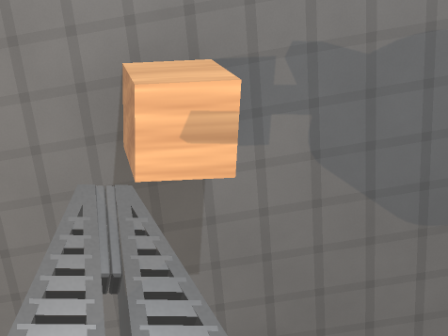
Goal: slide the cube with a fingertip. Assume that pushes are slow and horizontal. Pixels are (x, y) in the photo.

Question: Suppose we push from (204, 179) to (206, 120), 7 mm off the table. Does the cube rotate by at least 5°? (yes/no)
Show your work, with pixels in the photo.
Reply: In the photo, it goes mostly up.
The center of mass is at (175, 116). Projected to the push's height, it's at (168, 107).
The push's line passes right of the center of mass.
Pushing up, right of the center of mass, turns it counterclockwise.
Answer: yes
